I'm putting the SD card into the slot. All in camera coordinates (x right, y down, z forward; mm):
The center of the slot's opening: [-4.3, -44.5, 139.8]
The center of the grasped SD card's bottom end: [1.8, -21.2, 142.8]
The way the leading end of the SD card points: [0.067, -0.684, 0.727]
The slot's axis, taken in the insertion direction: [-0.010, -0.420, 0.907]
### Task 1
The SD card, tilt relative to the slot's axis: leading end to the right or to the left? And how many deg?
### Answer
Right, 4.4°

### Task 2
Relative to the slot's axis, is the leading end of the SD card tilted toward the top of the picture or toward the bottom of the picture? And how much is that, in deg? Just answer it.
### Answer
Up, 18.4°

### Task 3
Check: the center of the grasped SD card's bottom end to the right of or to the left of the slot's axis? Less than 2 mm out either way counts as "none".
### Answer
Right

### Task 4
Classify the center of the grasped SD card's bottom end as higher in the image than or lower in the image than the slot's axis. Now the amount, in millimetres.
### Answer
Lower, 22.4 mm
